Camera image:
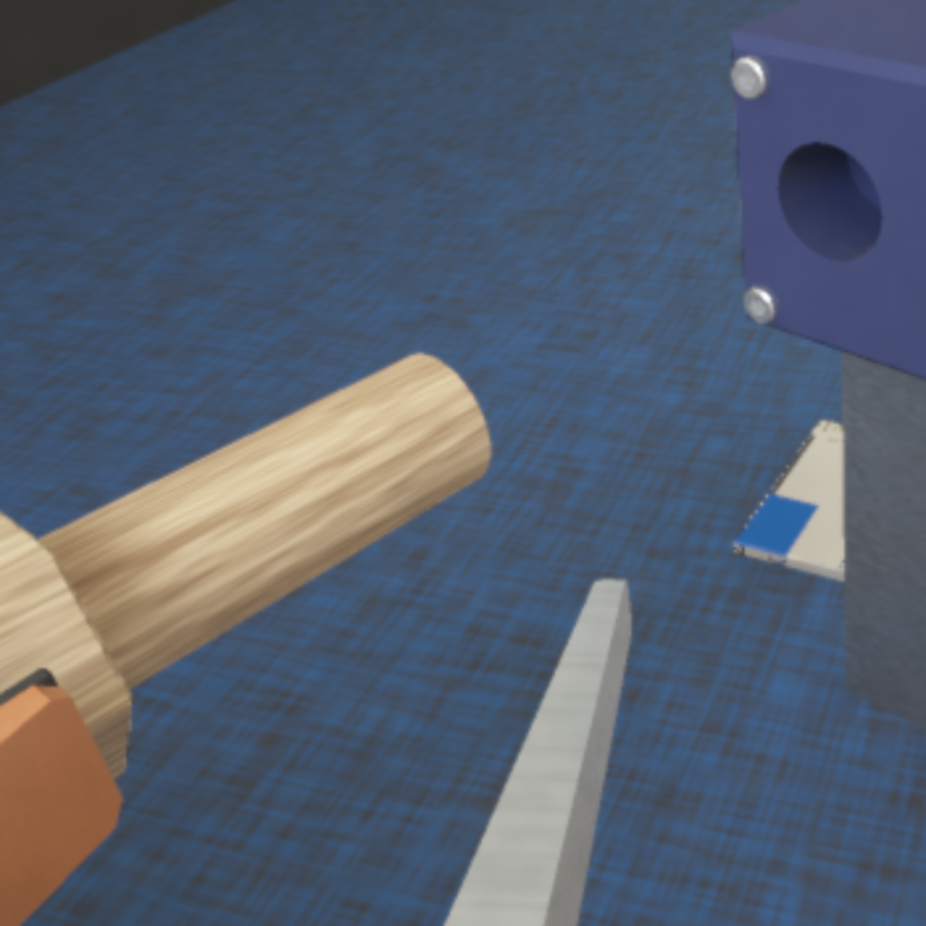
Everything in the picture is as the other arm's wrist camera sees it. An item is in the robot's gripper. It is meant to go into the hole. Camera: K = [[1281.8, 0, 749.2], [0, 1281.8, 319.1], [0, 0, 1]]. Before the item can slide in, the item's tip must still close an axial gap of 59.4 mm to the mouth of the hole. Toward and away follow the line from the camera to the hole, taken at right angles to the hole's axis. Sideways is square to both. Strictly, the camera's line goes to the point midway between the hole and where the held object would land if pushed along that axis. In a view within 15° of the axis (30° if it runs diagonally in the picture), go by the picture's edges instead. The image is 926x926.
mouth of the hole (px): (828, 203)
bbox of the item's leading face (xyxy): [397, 354, 490, 481]
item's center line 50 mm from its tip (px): (56, 629)
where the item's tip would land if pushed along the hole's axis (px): (731, 245)

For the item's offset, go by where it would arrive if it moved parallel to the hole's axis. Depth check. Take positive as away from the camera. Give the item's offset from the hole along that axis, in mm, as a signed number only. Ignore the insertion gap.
+22

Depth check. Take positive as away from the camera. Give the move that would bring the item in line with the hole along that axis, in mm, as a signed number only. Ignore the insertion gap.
-22

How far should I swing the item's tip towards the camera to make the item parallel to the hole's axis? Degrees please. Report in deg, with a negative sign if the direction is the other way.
1.5

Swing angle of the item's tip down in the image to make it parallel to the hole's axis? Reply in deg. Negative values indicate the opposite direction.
-2.0

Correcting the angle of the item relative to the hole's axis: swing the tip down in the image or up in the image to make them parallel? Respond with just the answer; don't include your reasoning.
up
